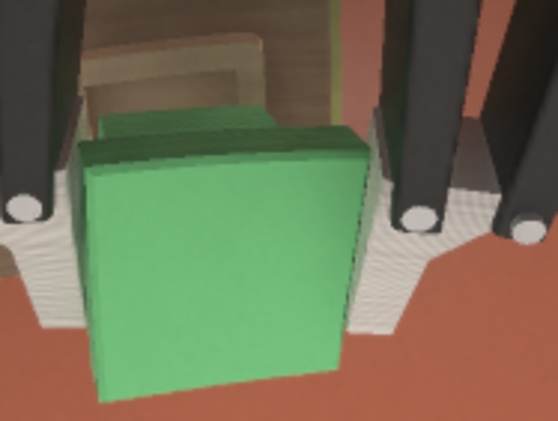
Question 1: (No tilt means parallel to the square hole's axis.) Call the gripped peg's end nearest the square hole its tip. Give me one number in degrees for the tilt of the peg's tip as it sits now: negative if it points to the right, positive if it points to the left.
+15°
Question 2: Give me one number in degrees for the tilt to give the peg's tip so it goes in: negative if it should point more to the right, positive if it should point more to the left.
-15°
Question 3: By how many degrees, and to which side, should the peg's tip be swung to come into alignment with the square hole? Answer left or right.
15 degrees, right
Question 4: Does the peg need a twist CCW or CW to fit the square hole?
It needs a 7° twist CCW.
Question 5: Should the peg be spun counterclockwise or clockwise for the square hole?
Counterclockwise
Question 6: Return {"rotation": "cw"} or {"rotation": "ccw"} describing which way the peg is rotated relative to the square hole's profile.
{"rotation": "cw"}
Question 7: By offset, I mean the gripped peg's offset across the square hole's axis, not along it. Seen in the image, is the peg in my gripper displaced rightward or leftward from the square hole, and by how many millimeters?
Rightward, 3 mm
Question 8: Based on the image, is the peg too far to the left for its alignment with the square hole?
No
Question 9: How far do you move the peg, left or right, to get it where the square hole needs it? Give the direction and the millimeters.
3 mm left
